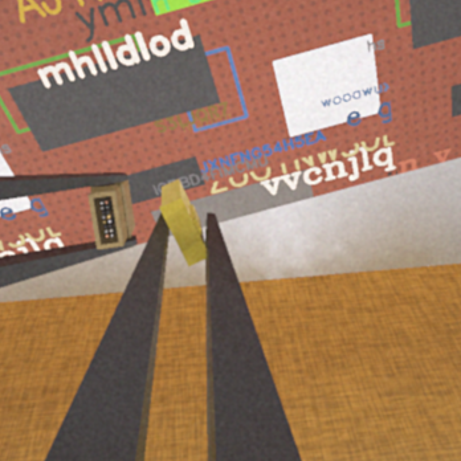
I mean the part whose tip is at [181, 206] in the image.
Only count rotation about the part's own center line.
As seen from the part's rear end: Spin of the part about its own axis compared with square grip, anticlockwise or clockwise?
anticlockwise
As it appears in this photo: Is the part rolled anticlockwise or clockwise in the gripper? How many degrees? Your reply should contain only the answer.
27 degrees anticlockwise
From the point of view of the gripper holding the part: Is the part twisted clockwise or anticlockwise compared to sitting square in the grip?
anticlockwise
